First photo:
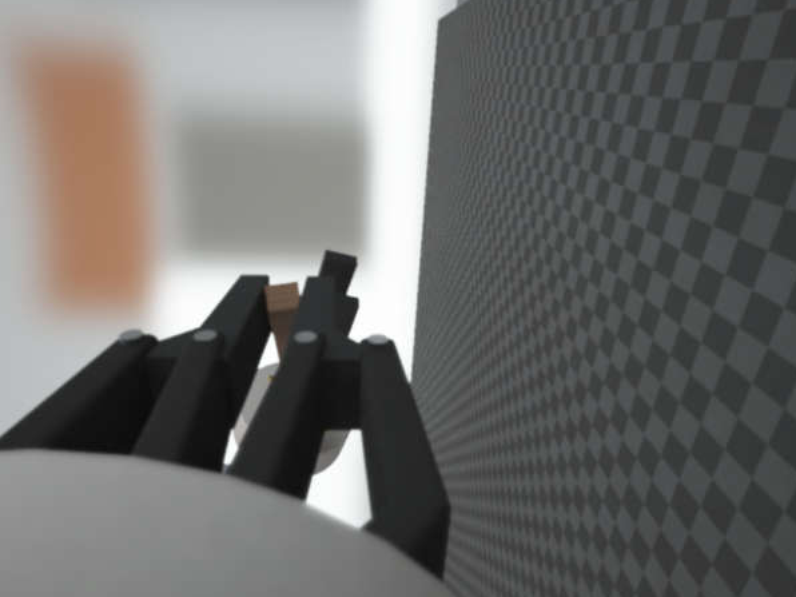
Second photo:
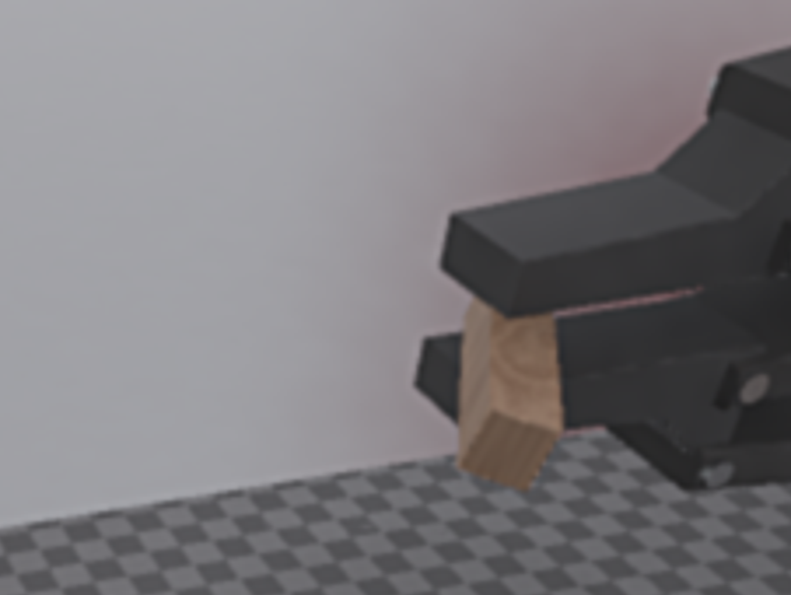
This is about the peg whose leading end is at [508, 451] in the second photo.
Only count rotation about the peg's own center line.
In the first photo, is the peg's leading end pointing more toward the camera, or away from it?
Away
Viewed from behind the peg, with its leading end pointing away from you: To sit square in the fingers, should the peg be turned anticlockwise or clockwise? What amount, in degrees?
13 degrees clockwise
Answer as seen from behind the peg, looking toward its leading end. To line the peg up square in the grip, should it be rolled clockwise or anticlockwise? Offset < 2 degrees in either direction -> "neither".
Clockwise
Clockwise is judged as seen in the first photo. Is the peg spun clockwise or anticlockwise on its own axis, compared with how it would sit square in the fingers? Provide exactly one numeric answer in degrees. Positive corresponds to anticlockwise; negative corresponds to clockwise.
13
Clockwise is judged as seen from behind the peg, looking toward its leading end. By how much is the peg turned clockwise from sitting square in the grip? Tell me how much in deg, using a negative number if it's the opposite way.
-13
